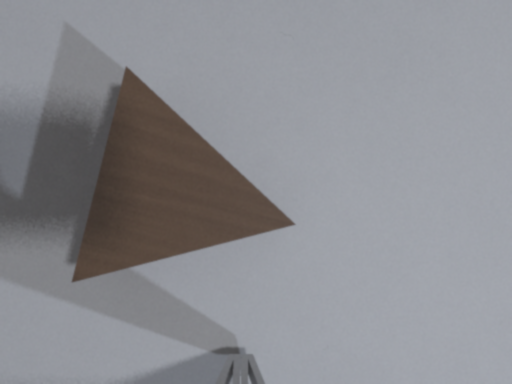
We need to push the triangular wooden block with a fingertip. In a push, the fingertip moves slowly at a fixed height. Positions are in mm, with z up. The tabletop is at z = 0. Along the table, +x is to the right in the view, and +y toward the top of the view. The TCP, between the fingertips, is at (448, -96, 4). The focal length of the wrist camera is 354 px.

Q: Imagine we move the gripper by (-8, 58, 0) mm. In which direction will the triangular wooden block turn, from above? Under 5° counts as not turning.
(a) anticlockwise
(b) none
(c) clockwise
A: a
